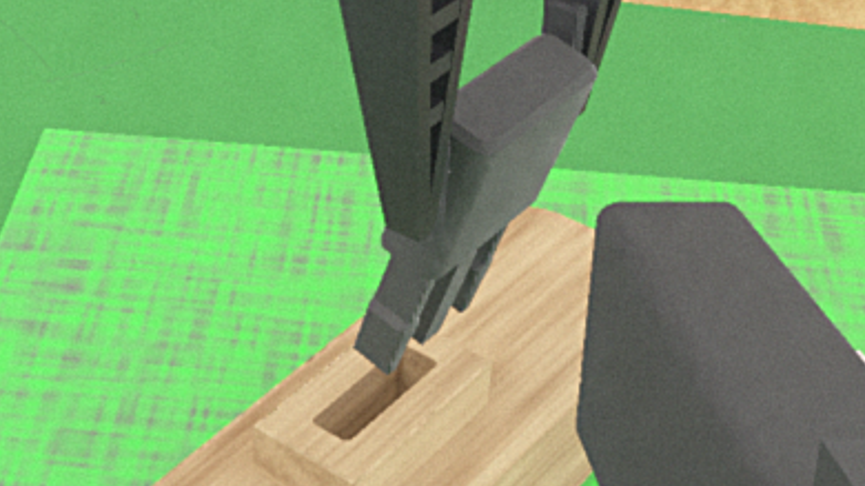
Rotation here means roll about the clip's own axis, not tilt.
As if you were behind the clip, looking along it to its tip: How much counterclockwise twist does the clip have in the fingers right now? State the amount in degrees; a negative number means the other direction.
0
